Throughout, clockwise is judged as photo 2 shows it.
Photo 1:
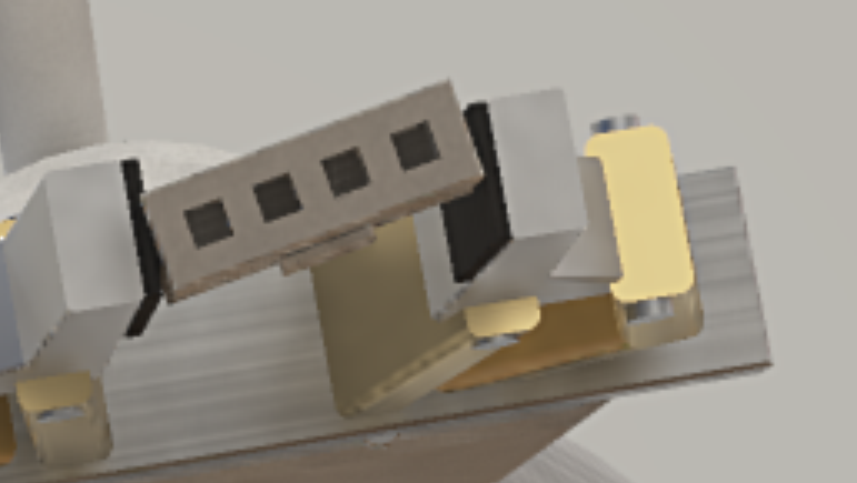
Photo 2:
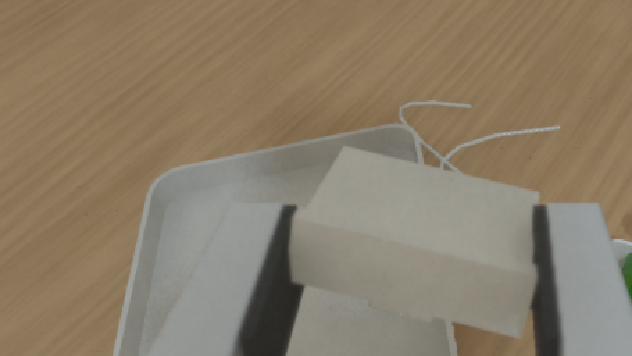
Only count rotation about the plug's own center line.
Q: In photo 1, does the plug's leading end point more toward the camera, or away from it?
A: Toward
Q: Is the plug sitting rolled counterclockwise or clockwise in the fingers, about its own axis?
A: Clockwise
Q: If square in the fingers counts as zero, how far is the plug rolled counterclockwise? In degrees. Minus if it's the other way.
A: -11
